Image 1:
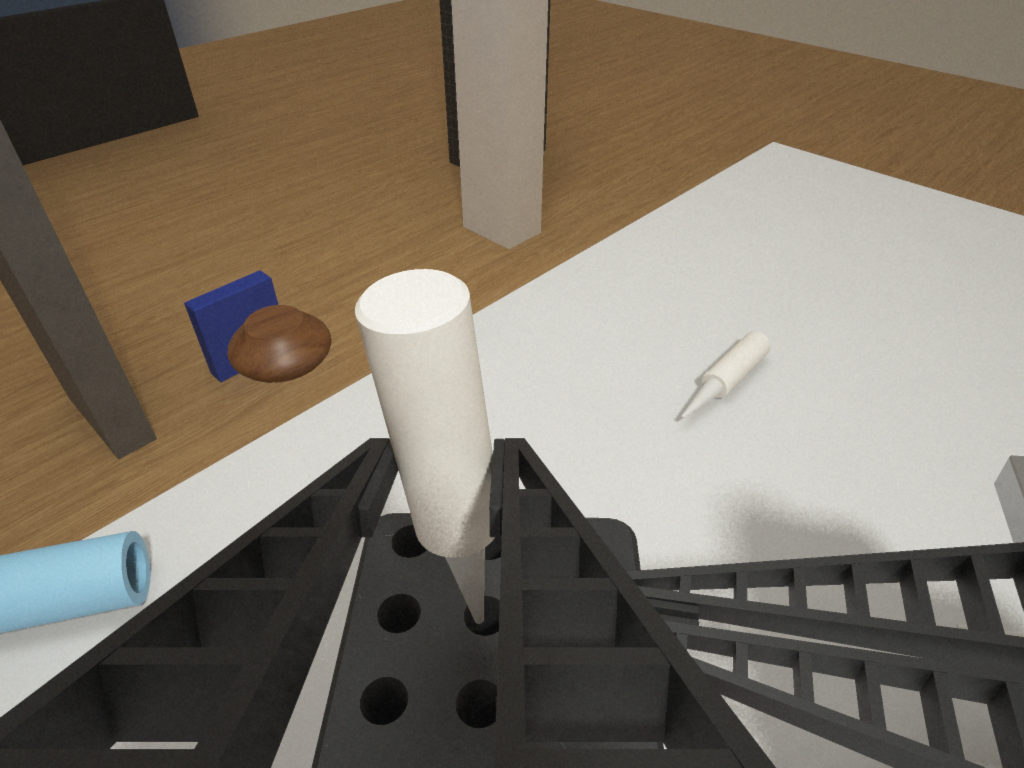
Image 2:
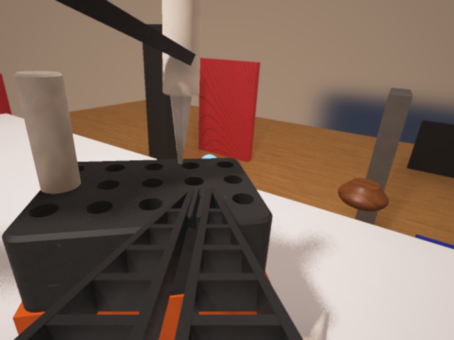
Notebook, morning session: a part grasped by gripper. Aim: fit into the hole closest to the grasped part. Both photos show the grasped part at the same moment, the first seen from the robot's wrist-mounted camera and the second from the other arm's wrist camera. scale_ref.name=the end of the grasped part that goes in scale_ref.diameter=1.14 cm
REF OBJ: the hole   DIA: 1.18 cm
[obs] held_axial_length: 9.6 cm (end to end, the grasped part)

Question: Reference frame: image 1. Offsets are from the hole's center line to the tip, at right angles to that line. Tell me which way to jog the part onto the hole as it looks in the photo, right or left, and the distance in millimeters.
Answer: Right, 1.7 millimeters

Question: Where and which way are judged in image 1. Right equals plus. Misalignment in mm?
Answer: -1.7 mm

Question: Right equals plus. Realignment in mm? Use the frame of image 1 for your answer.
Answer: 1.7 mm

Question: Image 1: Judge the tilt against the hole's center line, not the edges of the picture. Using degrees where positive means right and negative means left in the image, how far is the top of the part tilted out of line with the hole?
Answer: -4.7°

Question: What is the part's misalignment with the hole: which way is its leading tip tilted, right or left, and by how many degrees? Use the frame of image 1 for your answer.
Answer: Right, 4.7 degrees

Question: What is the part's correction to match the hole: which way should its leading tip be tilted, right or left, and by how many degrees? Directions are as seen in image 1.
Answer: Left, 4.7 degrees

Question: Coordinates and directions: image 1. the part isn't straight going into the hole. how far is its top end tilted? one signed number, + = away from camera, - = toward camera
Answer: +2.1°

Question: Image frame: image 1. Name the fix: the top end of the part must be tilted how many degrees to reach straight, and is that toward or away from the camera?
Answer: 2.1 degrees toward the camera

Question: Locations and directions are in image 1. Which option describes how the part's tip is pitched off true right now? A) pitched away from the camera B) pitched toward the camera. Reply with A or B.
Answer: B

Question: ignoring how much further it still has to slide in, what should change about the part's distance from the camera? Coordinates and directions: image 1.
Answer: make it farther

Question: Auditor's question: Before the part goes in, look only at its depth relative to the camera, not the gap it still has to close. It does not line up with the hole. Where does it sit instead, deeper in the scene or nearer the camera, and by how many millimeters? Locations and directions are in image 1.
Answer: Nearer the camera, 7.6 mm
